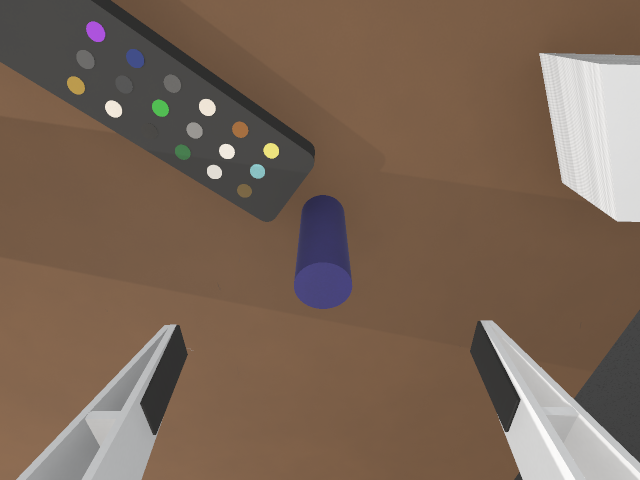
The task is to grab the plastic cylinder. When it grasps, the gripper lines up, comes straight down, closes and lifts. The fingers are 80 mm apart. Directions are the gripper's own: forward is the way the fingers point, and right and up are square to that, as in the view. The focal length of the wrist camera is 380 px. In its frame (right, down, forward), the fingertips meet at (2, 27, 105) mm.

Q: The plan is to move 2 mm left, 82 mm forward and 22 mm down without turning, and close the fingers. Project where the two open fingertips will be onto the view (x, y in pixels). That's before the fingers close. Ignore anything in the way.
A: (241, 250) and (404, 247)

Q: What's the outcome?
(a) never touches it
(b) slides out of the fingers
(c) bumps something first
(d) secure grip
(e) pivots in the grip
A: d
